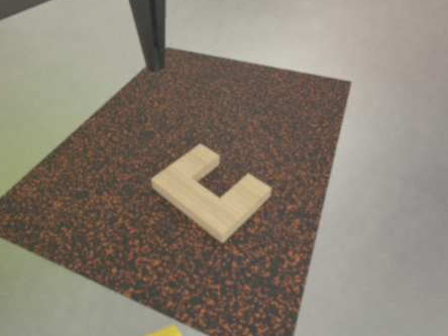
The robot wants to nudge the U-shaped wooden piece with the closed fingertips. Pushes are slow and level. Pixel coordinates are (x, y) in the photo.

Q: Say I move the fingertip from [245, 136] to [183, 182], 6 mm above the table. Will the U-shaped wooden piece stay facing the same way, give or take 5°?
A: No
